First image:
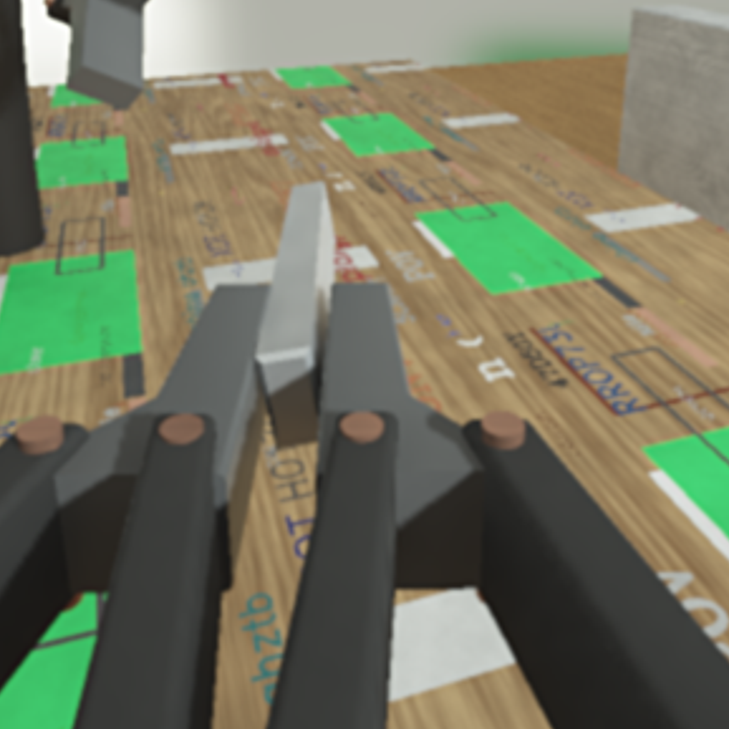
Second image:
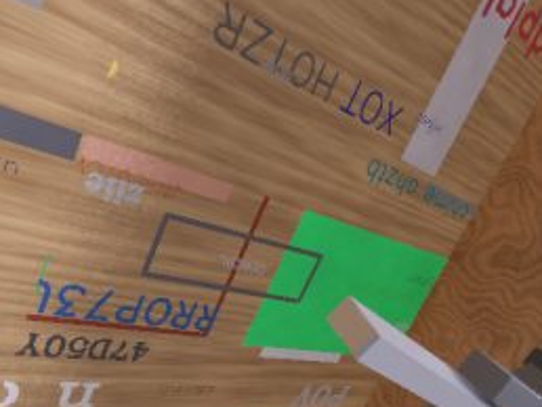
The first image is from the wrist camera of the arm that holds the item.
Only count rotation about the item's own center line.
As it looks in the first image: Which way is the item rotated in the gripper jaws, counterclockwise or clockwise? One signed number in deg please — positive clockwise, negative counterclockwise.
-9
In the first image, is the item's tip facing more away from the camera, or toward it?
Away
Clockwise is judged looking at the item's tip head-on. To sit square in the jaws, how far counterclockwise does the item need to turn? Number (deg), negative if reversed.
+9
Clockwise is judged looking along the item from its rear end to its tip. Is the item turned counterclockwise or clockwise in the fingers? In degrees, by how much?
Counterclockwise, 9°
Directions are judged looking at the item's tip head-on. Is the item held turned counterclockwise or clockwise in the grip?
Clockwise
